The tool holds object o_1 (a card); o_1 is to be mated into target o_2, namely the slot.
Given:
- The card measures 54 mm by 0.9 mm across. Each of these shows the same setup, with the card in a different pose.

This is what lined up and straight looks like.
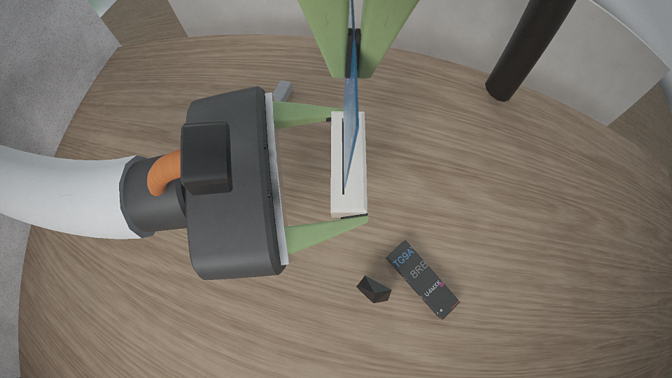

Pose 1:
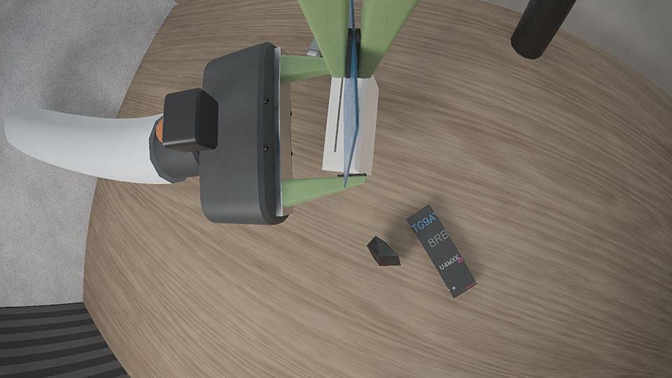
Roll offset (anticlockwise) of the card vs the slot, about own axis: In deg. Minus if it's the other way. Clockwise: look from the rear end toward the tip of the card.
7.5

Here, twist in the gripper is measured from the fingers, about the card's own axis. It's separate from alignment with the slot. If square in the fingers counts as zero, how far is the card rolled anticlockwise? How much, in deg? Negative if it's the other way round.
0.0

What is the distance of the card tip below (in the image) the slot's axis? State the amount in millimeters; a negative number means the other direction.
23

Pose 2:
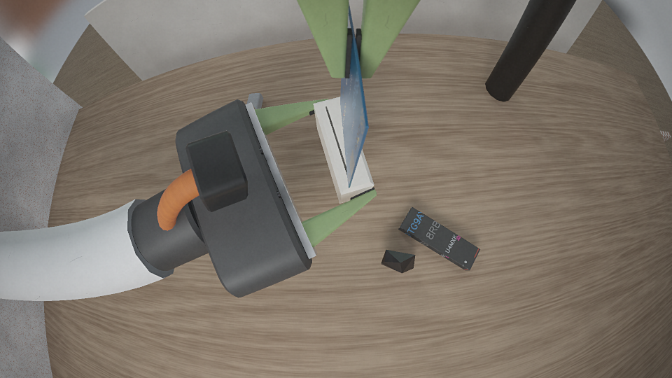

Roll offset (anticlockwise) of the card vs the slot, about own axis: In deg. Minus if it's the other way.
-11.9

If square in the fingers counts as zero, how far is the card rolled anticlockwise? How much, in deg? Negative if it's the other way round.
4.8

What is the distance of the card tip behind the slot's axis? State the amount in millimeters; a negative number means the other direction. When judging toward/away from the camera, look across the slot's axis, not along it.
-13

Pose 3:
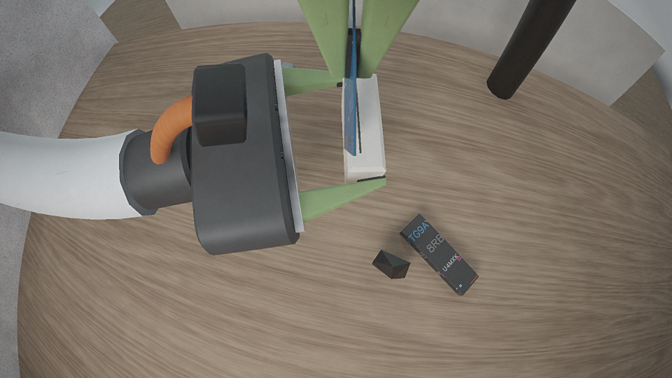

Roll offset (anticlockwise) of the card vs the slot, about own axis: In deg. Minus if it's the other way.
-2.0

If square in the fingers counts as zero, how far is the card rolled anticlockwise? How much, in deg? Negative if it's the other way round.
0.0
